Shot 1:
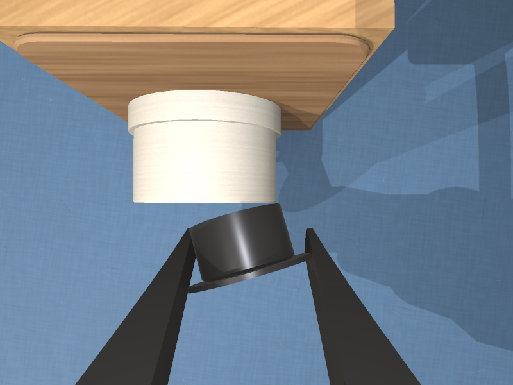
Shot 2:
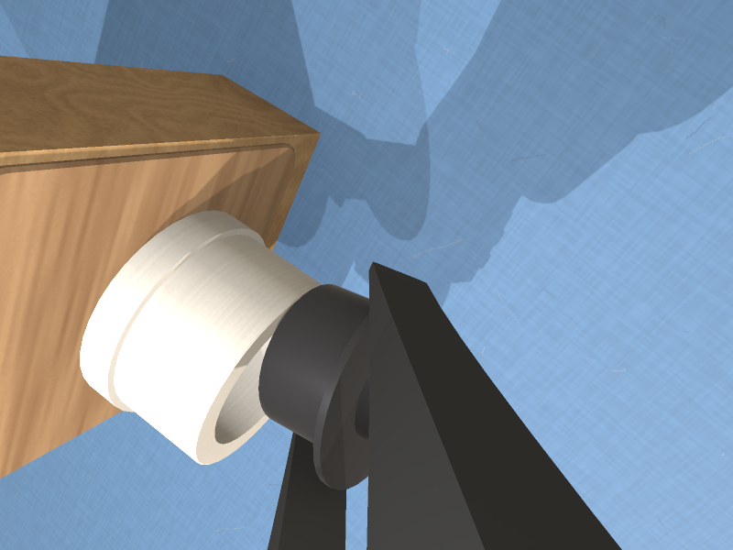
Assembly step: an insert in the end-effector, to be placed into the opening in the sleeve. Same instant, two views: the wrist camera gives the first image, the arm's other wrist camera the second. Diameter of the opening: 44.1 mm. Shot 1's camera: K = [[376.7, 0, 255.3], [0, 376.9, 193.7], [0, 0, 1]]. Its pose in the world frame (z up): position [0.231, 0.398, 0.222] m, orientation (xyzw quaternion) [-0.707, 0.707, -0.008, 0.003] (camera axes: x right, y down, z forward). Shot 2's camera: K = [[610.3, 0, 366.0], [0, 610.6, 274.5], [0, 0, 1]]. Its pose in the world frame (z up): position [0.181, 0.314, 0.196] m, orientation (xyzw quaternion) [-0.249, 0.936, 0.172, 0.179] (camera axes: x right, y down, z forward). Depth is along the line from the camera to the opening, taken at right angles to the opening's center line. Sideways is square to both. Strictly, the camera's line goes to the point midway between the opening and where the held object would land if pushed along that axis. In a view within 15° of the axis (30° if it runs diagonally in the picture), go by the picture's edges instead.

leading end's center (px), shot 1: (235, 217)
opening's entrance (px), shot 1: (206, 202)
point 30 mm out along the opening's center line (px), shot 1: (206, 274)
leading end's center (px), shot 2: (308, 353)
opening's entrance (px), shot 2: (270, 376)
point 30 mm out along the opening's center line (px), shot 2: (358, 441)
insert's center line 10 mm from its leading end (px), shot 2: (338, 367)
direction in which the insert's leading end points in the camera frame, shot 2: [-0.83, -0.31, 0.46]
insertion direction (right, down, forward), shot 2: [-0.81, -0.53, 0.25]
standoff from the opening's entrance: 6 mm
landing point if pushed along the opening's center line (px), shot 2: (290, 340)
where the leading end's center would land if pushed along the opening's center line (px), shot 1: (235, 202)

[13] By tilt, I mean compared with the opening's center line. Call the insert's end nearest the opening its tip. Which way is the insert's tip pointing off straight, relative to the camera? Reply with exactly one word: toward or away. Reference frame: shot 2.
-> away

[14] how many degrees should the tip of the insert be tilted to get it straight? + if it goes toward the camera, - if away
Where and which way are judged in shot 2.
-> +16°

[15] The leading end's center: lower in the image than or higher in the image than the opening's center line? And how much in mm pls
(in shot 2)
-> 11 mm higher

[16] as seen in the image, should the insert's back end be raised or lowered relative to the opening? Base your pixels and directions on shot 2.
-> it should be lowered.

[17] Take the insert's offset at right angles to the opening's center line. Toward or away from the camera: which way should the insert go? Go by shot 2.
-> Away from the camera

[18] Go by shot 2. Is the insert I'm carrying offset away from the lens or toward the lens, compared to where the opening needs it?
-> It's offset toward the lens.
